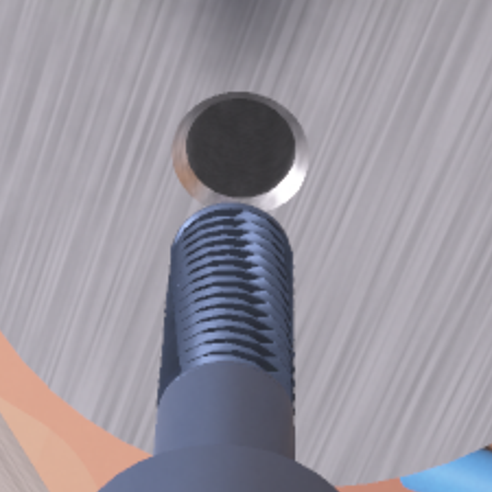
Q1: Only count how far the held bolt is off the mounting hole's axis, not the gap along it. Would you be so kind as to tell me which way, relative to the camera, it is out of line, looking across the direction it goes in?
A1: Toward the camera
